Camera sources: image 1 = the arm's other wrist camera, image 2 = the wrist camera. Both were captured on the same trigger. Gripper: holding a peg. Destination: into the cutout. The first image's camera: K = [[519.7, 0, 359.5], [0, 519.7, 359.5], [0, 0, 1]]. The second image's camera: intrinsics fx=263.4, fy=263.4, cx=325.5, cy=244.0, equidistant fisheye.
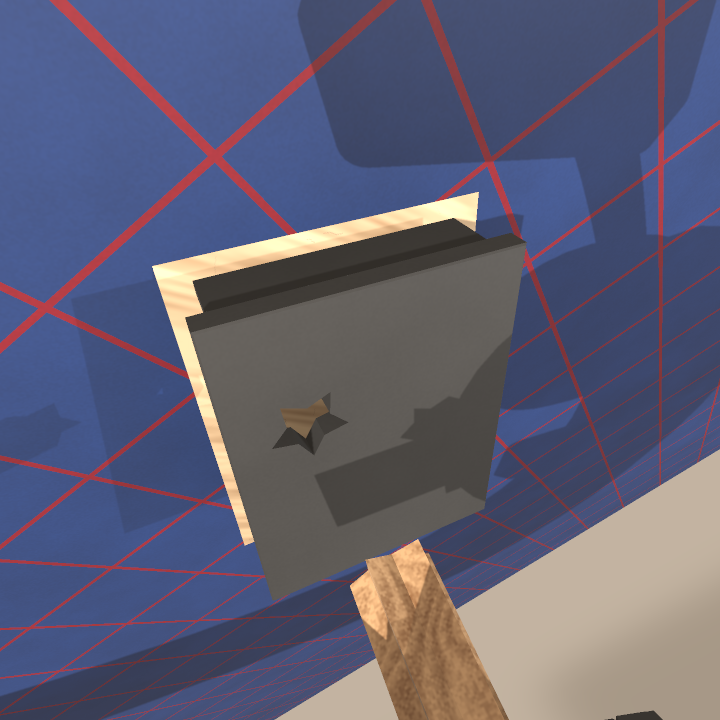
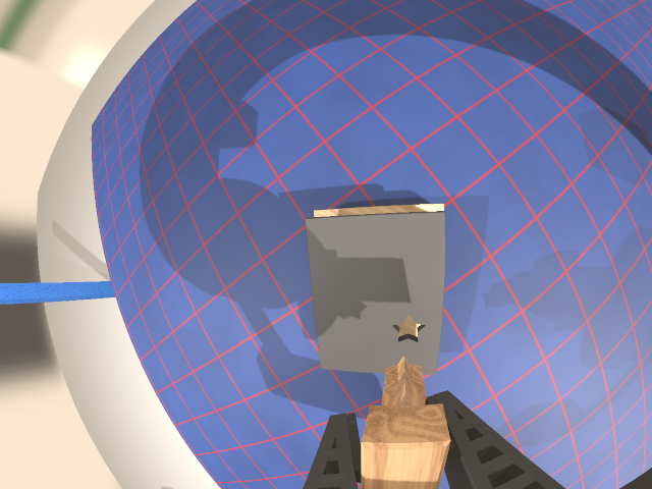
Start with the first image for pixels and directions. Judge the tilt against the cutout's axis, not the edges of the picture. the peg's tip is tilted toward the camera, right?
yes

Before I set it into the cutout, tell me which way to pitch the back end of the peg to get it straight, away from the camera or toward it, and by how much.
Toward the camera by 9°

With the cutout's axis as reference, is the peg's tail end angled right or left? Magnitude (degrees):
left, 5 deg

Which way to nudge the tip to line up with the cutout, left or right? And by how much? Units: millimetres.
left, 1.3 mm

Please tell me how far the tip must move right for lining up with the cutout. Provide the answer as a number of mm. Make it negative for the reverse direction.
-1.3
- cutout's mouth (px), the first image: [309, 426]
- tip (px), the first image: [390, 564]
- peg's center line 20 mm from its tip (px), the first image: [449, 702]
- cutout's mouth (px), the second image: [408, 330]
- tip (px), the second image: [403, 371]
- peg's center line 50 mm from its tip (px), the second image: [403, 463]
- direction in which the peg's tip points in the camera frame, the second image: [0.26, 0.00, 0.97]
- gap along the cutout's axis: 34.9 mm
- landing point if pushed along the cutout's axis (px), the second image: [405, 330]
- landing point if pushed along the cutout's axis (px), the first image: [315, 424]
